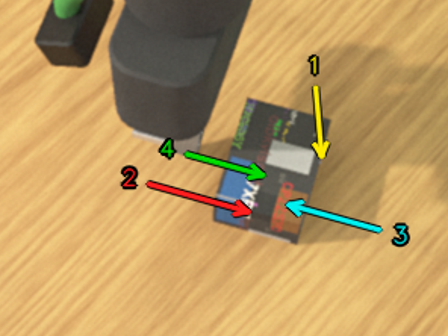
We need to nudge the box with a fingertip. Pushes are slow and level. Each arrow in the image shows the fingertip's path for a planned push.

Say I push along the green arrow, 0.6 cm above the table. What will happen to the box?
It slides along with almost no turn.
